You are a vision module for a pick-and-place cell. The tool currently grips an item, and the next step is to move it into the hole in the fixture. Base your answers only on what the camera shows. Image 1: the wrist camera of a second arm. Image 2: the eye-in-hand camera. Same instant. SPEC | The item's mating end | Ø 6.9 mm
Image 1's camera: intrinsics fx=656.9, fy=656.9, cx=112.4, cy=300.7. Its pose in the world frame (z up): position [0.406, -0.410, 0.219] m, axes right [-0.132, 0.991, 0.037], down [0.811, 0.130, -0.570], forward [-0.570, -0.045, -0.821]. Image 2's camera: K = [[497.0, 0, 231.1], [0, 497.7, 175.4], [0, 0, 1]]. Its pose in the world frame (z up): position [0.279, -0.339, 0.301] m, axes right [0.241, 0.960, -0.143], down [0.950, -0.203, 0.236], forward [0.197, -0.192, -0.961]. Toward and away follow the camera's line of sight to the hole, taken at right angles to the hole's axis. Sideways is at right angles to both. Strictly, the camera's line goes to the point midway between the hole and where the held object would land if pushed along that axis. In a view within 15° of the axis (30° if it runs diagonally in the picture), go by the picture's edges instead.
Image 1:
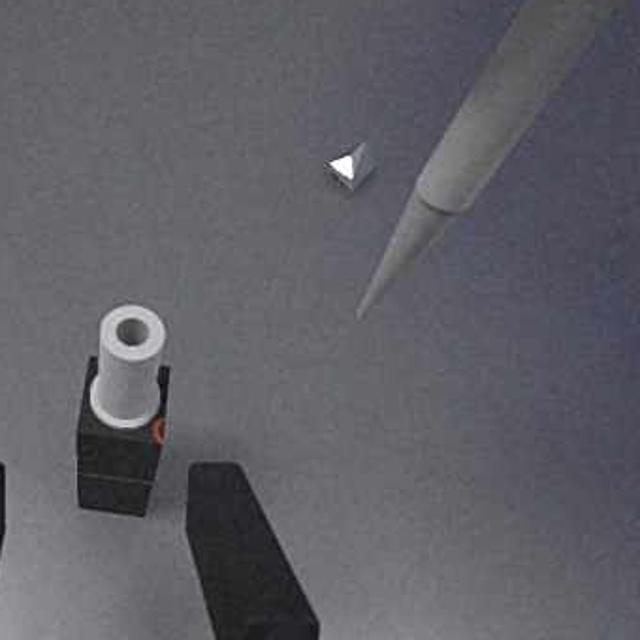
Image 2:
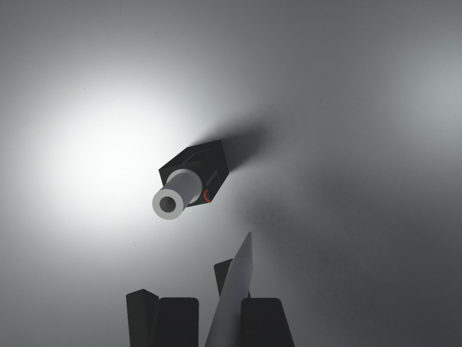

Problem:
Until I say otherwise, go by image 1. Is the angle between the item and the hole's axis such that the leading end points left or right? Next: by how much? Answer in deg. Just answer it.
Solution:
Left, 1 deg
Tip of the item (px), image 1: (361, 315)
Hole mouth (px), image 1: (132, 332)
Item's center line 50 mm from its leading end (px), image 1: (527, 66)
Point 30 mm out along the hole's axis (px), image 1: (142, 245)
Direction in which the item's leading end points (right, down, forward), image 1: [-0.05, 0.56, 0.83]
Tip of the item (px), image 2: (250, 233)
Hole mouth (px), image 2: (167, 204)
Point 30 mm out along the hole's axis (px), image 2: (147, 227)
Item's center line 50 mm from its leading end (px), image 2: (234, 296)
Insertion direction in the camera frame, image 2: [0.14, -0.24, 0.96]
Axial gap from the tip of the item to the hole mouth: 30.7 mm
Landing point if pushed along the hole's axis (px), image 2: (257, 208)
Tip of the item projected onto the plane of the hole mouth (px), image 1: (310, 396)
